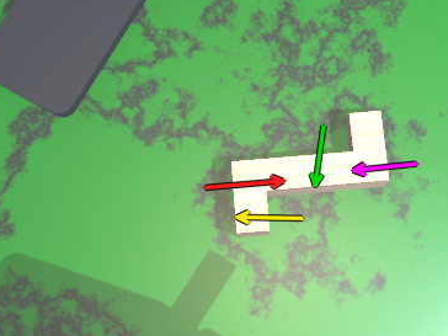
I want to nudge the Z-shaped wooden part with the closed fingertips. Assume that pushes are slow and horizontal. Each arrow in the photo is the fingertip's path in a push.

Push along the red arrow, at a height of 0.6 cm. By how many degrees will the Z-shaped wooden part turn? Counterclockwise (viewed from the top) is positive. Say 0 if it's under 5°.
0
